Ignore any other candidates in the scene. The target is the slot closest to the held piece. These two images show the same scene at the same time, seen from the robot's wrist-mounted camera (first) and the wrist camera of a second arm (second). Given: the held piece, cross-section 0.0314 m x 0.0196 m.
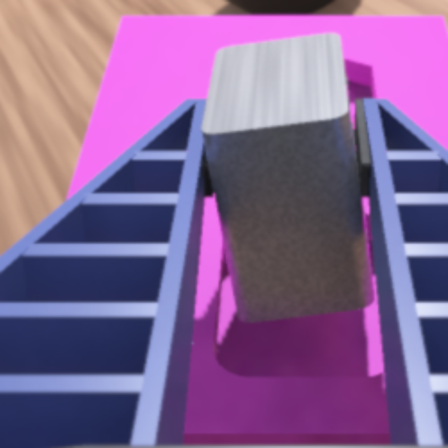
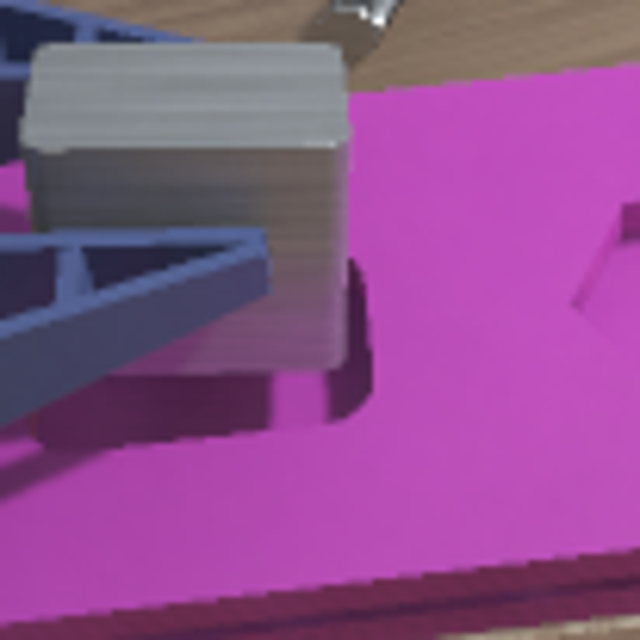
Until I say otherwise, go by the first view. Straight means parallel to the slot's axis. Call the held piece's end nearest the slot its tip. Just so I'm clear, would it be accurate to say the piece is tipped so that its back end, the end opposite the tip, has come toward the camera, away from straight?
No
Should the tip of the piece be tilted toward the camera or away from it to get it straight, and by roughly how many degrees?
Away from the camera, 7°
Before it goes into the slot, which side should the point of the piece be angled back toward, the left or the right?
It should be angled back toward the left.
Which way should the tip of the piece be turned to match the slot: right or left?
Left
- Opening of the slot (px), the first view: (304, 284)
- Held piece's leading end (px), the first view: (305, 254)
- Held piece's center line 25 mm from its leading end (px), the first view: (280, 106)
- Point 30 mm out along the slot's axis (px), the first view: (305, 119)
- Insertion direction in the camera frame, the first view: [0.00, 0.89, 0.45]
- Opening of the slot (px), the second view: (200, 346)
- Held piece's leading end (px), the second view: (198, 315)
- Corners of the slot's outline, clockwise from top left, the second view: (38, 280), (361, 245), (377, 418), (22, 459)
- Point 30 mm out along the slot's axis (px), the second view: (153, 155)
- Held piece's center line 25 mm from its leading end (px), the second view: (190, 128)
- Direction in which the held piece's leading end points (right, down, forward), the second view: [-0.07, 0.79, 0.61]
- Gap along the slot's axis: 5.4 mm
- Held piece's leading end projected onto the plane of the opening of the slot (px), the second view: (205, 347)
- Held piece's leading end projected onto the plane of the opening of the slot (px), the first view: (304, 282)
